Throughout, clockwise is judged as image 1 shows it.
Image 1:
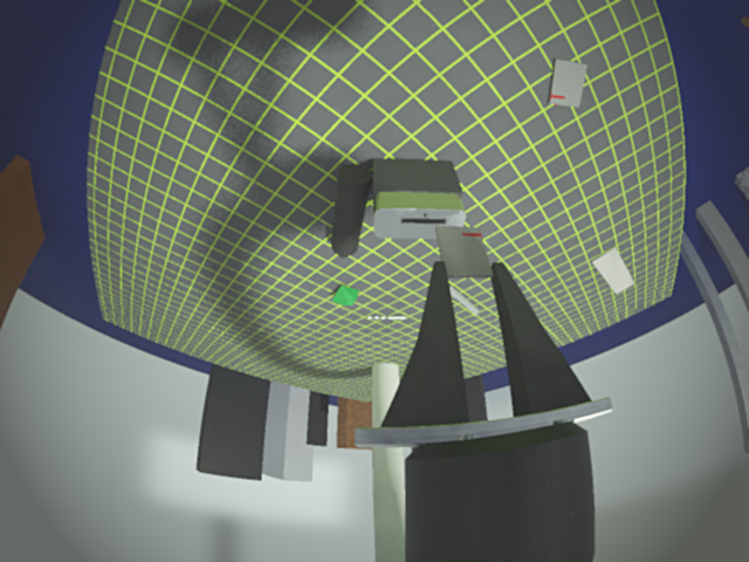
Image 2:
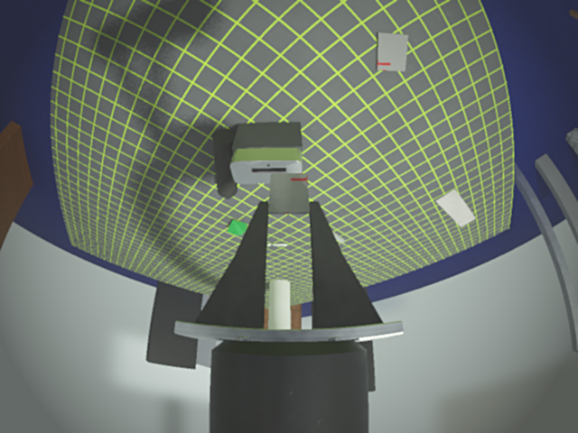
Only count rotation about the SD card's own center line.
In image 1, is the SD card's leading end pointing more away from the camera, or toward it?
away
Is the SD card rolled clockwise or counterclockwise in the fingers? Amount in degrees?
0°
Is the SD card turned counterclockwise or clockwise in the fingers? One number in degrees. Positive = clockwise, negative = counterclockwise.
0
